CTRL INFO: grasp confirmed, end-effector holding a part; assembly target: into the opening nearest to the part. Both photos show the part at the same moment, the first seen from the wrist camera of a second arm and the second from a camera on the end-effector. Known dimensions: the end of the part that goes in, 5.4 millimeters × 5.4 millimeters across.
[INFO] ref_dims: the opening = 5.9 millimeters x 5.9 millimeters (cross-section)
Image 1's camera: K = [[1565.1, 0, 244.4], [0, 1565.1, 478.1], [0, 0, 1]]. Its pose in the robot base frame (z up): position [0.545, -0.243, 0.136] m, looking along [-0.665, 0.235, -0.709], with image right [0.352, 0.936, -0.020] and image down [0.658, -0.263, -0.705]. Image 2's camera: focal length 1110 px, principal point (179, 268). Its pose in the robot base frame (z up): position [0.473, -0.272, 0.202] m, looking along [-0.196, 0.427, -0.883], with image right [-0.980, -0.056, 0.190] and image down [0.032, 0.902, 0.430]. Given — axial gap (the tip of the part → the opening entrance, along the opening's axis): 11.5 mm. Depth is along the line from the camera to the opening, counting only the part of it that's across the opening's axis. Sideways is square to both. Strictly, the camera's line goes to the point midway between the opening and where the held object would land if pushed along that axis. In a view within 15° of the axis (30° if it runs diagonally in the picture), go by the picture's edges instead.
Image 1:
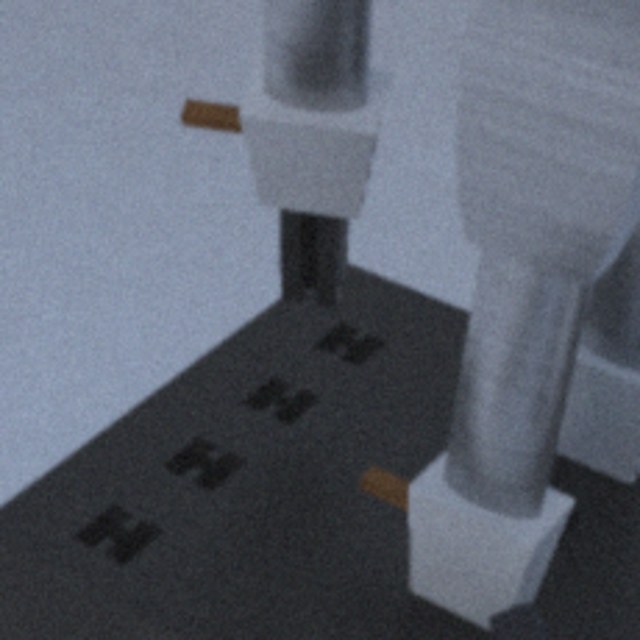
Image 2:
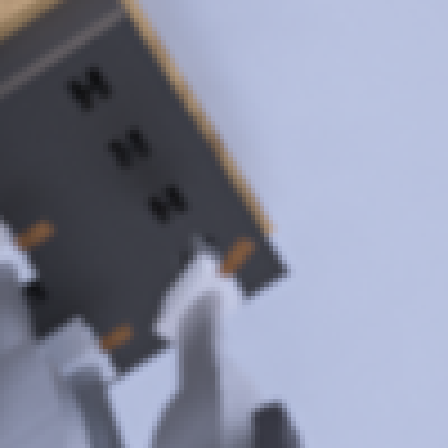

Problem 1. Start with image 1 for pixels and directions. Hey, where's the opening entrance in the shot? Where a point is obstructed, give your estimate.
(281, 400)
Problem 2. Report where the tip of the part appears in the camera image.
(314, 284)
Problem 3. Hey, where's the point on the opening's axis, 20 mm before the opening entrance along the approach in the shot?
(295, 224)
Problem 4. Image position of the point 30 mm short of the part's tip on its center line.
(316, 44)
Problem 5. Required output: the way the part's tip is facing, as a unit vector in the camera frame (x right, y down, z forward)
[0.03, 0.54, 0.84]
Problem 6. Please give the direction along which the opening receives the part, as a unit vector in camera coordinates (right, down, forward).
[-0.05, 0.77, 0.63]
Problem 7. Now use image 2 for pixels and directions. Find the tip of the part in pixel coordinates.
(197, 256)
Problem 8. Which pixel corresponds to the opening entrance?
(167, 204)
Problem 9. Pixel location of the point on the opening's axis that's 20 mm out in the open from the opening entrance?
(198, 265)
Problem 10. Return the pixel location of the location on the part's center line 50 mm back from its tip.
(203, 395)
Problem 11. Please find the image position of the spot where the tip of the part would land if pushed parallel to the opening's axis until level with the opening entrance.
(179, 222)
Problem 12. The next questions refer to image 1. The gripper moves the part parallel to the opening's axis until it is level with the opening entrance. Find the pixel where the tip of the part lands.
(305, 381)
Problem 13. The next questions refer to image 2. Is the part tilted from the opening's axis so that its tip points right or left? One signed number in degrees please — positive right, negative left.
8
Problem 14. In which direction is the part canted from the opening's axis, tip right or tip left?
Right
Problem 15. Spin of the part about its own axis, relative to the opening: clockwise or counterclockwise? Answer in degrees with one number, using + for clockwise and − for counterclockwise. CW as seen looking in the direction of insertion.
-23
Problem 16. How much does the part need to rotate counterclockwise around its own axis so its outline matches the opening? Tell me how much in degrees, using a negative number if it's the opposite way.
-23
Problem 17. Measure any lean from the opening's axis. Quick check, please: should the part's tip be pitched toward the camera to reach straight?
Yes
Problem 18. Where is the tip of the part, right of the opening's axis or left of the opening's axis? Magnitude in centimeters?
Right, 0.04 cm
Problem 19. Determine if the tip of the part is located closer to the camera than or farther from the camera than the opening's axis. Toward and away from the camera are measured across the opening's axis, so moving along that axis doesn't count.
Farther
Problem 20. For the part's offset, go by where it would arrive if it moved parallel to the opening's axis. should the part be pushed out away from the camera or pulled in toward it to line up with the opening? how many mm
pulled in toward the camera, 4.2 mm
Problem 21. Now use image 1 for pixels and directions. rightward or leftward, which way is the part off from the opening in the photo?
rightward
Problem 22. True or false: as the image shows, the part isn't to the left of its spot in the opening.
True
